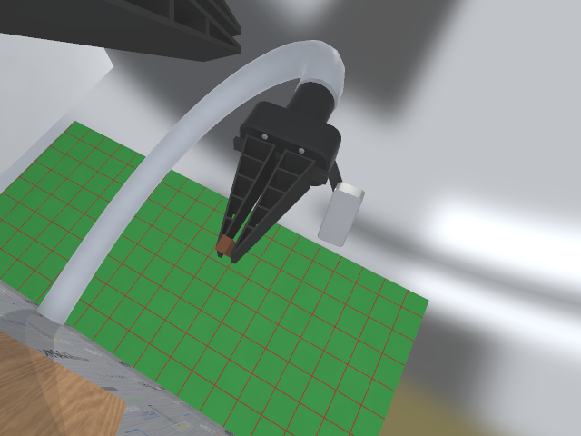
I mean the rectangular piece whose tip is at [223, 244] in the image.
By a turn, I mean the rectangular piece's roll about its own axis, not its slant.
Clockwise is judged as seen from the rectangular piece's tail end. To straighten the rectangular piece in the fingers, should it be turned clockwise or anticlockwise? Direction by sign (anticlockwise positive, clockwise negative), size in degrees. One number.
-5
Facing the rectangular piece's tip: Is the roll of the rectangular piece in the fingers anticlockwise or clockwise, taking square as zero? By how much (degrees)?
5° clockwise
